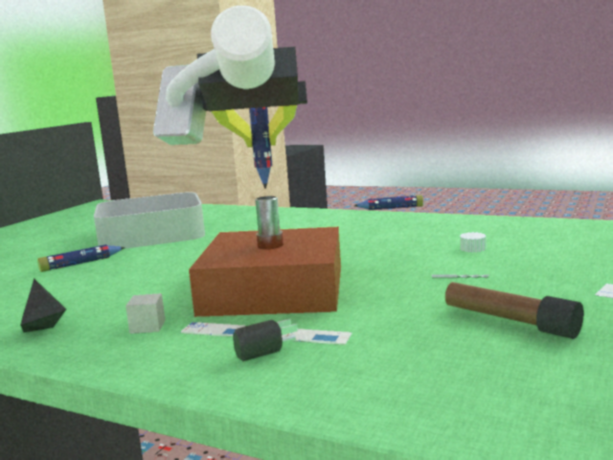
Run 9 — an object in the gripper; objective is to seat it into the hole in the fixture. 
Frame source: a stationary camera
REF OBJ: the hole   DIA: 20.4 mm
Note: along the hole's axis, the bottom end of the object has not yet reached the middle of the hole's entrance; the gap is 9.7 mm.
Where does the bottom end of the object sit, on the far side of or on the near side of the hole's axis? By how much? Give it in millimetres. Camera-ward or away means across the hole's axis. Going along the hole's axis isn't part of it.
Can't tell exactly from this view: probably between 18.0 mm to the near side and 4.0 mm to the far side. I'd look again from closer, or from another side.

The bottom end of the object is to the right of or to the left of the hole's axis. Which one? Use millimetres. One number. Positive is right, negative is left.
0.0

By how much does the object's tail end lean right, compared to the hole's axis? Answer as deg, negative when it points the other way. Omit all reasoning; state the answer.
0
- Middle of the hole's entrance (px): [266, 197]
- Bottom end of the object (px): [265, 188]
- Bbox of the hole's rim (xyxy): [256, 195, 276, 200]
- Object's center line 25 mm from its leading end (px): [263, 164]
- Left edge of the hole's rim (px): [256, 198]
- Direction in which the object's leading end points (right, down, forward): [0.07, 0.97, 0.25]
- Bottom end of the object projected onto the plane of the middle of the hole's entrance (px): [266, 197]
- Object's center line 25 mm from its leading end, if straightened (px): [263, 164]
